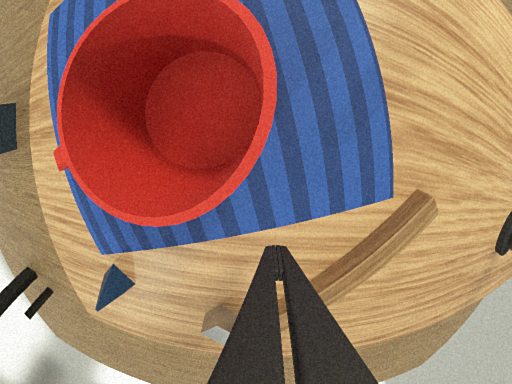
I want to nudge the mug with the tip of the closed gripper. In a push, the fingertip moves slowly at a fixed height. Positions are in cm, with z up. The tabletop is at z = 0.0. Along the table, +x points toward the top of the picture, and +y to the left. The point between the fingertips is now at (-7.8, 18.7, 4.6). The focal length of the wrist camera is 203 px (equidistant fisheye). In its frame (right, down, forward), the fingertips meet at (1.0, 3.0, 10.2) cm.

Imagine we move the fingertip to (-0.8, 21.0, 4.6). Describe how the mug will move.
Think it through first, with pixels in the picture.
The push goes from (275, 249) to (226, 103).
In the picture, it goes mostly up.
The center of mass is at (173, 110). Projected to the push's height, it's at (161, 108).
The push's line passes right of the center of mass.
Pushing up, right of the center of mass, turns it counterclockwise.
Answer: It slides, and turns counterclockwise by about 25° (seen from above).

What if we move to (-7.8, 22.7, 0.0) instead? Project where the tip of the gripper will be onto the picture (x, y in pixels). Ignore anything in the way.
(215, 212)

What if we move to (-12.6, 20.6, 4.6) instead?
(242, 306)
